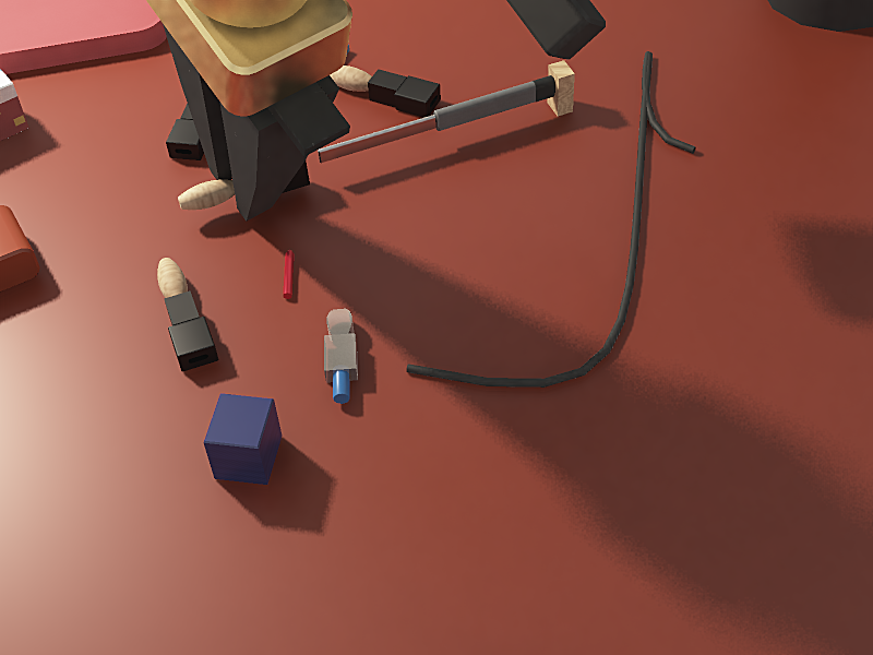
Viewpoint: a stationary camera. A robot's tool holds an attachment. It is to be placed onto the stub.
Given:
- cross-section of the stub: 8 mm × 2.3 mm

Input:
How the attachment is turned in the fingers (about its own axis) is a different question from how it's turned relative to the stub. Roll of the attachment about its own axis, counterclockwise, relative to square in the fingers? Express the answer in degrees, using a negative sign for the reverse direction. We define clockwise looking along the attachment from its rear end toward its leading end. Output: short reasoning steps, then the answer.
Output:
Across its leading end, its midline runs from (302,151) to (307,178)
Square in the fingers, that would run from (304,157) to (304,173)
So it's rolled about 26° counterclockwise
Answer: 26
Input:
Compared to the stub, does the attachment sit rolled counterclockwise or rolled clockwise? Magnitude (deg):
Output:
4 deg counterclockwise
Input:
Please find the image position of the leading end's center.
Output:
(304,165)
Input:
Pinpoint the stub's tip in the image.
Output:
(318,156)
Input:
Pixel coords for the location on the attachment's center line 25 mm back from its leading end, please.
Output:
(254,180)
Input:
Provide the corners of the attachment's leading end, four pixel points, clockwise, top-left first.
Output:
(298,145), (305,158), (310,185), (303,172)
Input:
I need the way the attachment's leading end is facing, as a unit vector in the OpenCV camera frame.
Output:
[0.92, -0.31, 0.22]
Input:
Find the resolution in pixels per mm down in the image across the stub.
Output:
2.1
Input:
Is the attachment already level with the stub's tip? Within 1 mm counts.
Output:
No
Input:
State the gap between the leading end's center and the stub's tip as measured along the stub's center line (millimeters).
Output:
7.5
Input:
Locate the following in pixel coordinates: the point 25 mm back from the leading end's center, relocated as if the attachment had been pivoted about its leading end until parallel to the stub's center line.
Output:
(254,180)
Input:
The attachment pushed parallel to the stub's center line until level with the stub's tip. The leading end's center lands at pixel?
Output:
(319,161)
